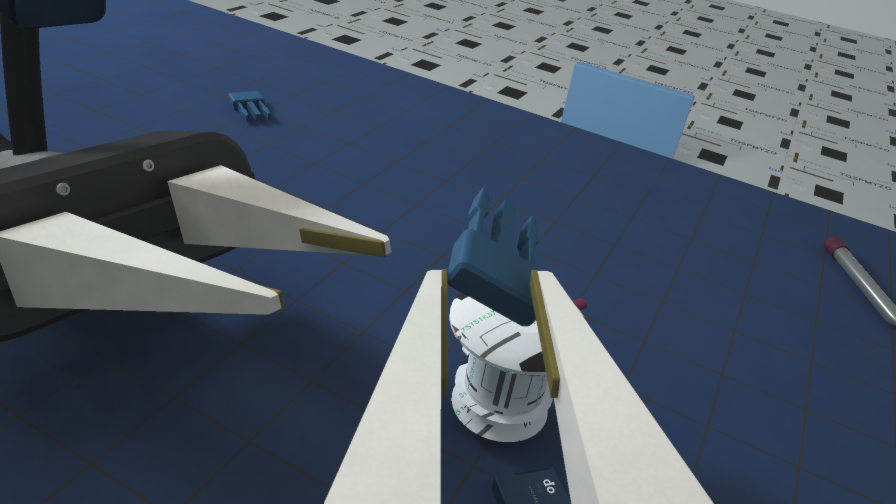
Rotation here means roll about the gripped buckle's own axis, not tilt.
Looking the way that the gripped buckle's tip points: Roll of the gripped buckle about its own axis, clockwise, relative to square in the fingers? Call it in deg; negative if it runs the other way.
+30.3
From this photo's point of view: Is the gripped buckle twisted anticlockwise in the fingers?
no
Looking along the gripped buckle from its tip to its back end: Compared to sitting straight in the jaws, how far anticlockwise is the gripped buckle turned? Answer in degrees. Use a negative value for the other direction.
+30.3
